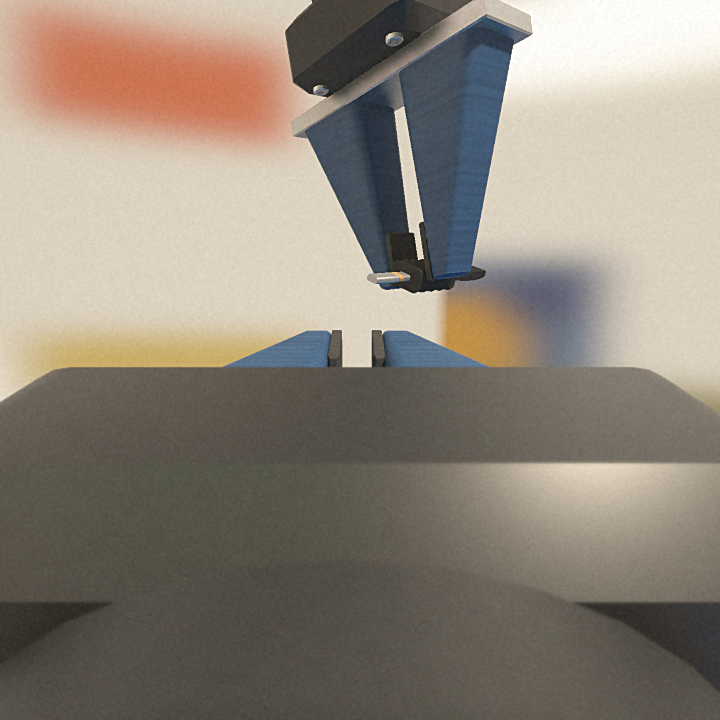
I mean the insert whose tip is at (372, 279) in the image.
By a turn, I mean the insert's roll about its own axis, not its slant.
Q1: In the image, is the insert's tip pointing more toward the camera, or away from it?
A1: Toward
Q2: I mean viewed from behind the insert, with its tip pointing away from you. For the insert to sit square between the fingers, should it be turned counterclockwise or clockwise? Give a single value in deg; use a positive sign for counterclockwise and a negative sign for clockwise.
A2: -27
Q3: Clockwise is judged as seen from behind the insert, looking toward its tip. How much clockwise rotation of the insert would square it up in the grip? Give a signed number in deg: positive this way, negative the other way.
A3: 27
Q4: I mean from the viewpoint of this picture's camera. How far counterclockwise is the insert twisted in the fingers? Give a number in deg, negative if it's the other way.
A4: -27
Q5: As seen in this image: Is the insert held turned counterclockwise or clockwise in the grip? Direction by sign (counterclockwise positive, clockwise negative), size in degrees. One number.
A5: -27
